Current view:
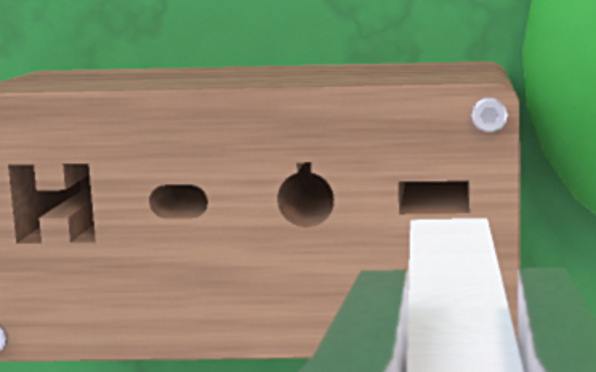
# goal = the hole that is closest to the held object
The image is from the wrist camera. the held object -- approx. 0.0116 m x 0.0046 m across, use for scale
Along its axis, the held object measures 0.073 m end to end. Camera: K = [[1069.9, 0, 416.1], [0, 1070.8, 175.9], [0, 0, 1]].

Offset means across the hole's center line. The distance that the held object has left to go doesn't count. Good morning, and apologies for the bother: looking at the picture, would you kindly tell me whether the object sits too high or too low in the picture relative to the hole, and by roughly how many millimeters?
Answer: Too high, by 2 mm

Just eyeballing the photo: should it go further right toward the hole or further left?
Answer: It should go further left.

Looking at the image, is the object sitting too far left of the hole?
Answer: No

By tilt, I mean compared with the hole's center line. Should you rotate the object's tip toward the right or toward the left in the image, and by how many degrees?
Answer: Toward the right, 2°
